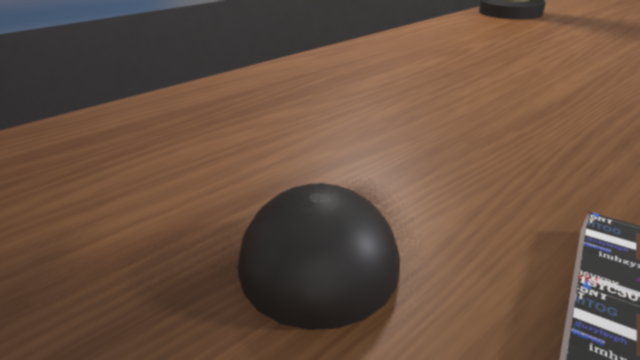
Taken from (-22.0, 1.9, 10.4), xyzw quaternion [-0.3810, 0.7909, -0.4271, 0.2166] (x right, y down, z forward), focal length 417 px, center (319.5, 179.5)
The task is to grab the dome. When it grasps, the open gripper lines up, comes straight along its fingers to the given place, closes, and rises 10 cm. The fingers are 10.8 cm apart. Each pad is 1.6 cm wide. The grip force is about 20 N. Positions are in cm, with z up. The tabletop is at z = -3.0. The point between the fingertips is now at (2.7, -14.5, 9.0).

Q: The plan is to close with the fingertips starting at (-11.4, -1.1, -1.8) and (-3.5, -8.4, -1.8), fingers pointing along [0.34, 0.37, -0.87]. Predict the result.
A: A finger catches its edge, and pushes it aside.
